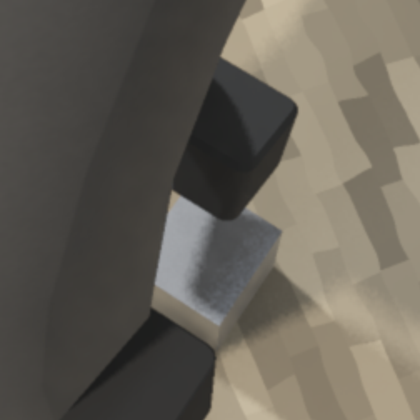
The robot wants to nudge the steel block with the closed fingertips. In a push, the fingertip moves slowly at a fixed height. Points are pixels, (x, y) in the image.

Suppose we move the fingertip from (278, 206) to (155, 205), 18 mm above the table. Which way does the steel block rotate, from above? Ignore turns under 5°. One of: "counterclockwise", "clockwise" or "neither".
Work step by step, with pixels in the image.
In the image, it goes mostly left.
The center of mass is at (206, 266).
The push's line passes above the center of mass.
Pushing left, above the center of mass, turns it counterclockwise.
Answer: counterclockwise
